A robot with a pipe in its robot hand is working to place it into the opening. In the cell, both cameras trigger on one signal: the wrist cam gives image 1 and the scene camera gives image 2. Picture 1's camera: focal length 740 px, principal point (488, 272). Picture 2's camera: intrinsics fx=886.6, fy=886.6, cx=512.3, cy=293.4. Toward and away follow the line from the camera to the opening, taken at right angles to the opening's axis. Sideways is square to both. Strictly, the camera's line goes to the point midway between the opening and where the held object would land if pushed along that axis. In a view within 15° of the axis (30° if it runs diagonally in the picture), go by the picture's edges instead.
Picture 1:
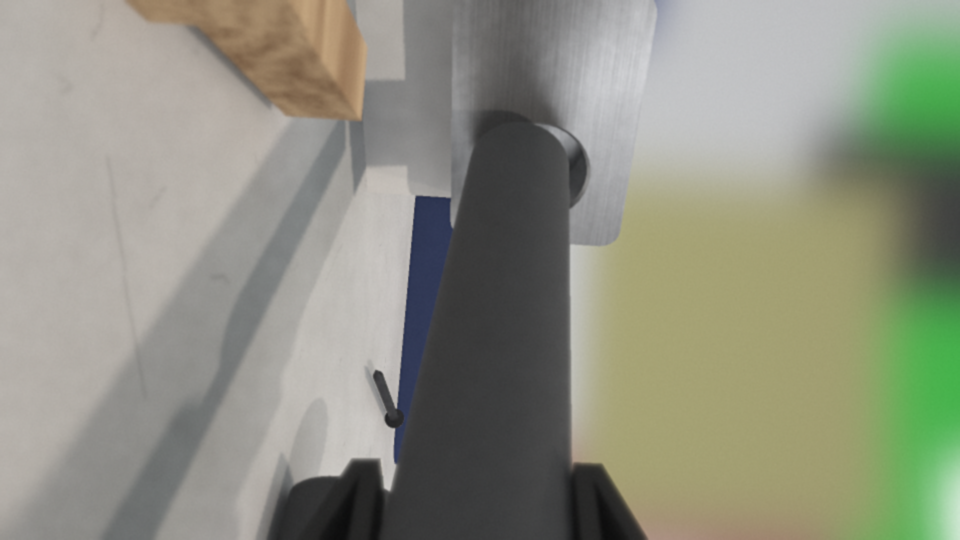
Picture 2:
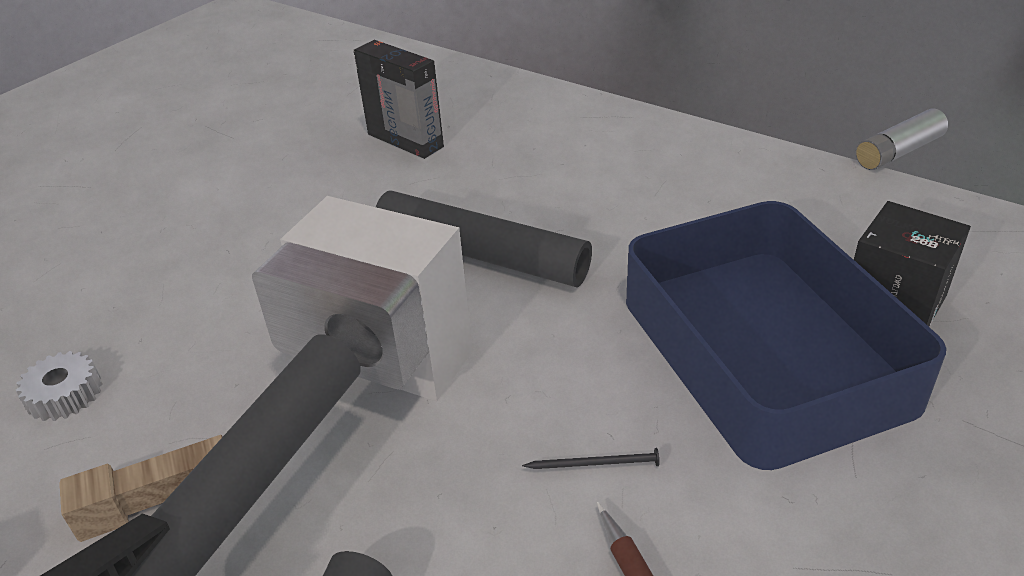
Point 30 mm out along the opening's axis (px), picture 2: (316, 384)

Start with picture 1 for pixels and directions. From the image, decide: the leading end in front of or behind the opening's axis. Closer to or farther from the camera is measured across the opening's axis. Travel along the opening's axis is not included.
In front

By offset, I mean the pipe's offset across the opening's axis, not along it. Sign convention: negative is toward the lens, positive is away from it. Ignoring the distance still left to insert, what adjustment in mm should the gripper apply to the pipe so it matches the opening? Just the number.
5.8
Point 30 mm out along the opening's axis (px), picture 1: (534, 228)
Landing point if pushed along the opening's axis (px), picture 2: (345, 345)
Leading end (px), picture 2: (335, 357)
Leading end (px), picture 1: (519, 168)
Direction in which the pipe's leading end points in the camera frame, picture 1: [0.09, -0.57, 0.82]

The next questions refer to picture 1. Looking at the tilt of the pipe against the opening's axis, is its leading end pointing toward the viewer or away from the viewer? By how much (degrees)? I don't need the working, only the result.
Away, 1°

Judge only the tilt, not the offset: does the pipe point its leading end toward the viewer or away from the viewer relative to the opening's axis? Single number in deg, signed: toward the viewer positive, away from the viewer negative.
-1
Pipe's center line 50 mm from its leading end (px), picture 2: (268, 434)
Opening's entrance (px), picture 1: (535, 173)

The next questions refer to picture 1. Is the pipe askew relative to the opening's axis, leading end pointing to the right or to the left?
Right
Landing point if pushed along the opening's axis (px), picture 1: (519, 154)
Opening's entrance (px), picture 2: (353, 340)
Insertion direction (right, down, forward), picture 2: [0.42, -0.60, 0.68]
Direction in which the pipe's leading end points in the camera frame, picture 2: [0.44, -0.62, 0.66]
